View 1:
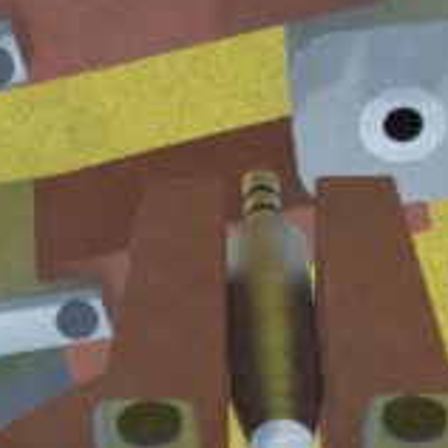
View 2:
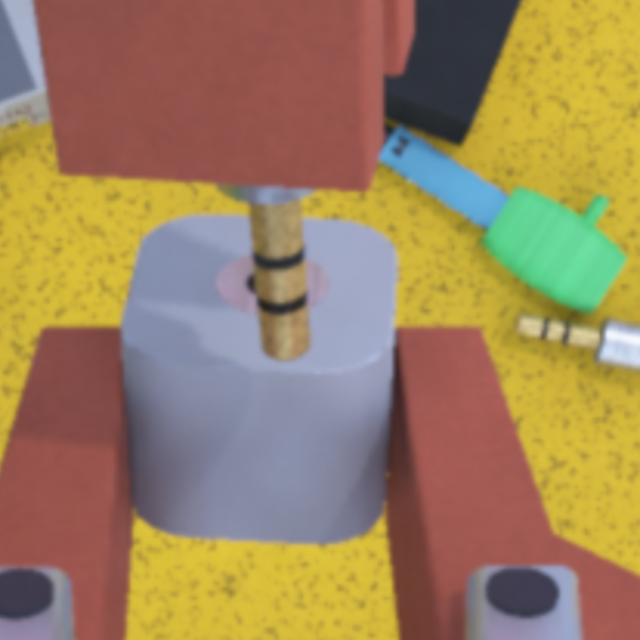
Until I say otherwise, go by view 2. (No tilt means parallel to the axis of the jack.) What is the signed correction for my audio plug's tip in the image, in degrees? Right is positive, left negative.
-4°
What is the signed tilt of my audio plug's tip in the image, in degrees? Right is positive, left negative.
4°
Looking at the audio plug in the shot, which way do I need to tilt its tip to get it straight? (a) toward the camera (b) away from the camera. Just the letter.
b
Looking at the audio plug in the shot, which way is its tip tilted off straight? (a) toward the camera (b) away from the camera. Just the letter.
a
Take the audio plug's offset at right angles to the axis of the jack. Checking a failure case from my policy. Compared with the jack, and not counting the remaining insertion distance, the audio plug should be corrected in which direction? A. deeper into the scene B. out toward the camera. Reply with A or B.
A
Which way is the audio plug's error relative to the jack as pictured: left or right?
Right
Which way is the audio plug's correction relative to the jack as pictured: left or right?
Left
